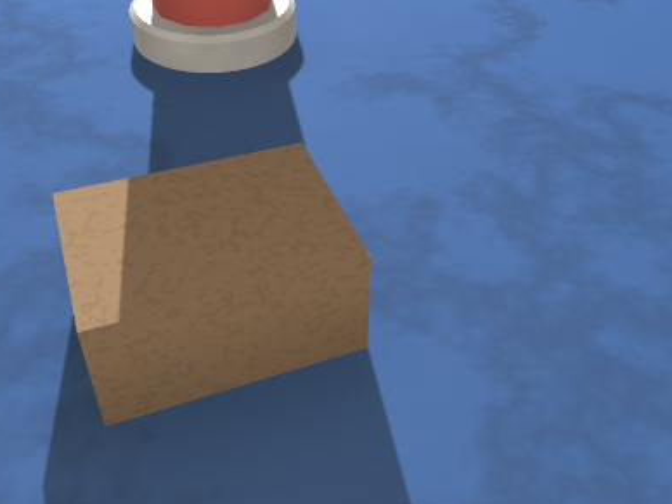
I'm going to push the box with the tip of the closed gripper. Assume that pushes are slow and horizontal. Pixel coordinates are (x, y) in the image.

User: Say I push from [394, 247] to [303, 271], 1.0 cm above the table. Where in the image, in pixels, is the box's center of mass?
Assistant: [212, 271]

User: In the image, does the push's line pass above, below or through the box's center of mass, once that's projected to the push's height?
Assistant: Through it

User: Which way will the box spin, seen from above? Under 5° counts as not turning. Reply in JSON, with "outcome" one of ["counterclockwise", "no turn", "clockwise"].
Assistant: {"outcome": "no turn"}
